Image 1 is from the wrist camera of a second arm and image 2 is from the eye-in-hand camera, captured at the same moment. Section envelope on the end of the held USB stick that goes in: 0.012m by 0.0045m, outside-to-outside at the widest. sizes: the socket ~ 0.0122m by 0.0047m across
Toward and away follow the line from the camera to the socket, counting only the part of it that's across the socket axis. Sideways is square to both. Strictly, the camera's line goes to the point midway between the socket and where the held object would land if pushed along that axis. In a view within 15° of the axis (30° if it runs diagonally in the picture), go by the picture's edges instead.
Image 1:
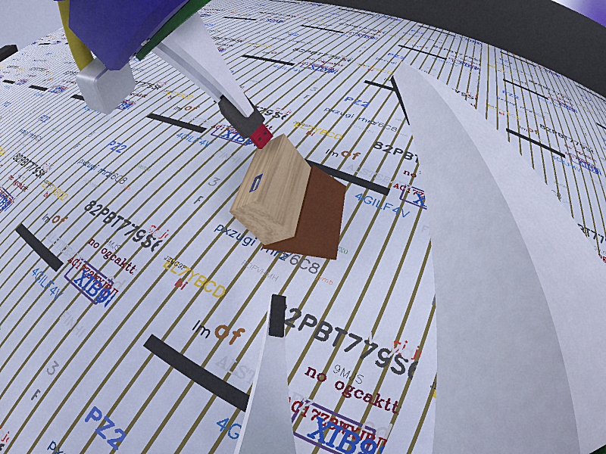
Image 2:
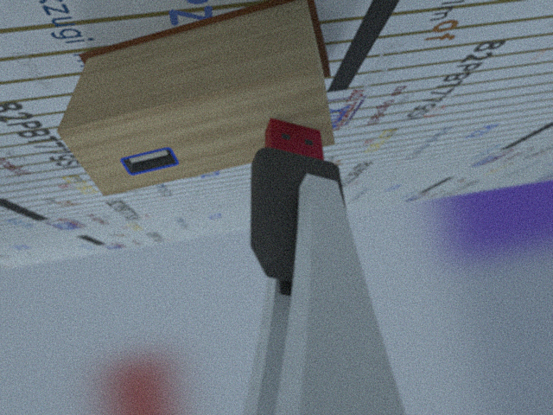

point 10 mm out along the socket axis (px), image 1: [244, 170]

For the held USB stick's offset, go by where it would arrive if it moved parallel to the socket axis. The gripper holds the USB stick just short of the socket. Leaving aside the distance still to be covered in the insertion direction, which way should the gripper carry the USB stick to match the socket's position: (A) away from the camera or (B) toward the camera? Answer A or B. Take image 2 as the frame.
A

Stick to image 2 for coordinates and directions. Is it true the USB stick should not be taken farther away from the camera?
No
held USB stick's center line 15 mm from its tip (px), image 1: [251, 125]
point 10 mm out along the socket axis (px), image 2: [143, 190]
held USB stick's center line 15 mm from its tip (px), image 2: [296, 176]
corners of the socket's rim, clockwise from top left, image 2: [122, 159], [168, 148], [176, 163], [131, 173]
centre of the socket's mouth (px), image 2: [149, 161]
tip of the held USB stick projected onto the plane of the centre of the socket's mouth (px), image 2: [291, 121]
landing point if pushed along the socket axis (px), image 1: [269, 146]

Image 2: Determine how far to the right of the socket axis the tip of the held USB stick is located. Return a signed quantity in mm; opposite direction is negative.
33

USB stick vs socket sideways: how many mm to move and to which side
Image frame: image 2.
33 mm, left
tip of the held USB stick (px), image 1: [266, 142]

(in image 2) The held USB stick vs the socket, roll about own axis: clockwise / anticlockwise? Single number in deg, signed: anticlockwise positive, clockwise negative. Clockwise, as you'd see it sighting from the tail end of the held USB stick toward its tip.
-34

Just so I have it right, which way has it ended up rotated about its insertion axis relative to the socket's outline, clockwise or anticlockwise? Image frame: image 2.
Clockwise
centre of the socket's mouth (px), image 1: [256, 182]
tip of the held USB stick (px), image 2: [292, 131]
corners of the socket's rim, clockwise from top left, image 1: [255, 177], [262, 174], [256, 188], [250, 191]

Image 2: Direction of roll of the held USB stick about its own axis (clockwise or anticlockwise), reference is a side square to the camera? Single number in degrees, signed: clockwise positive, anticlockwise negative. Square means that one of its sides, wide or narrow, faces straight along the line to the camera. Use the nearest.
23
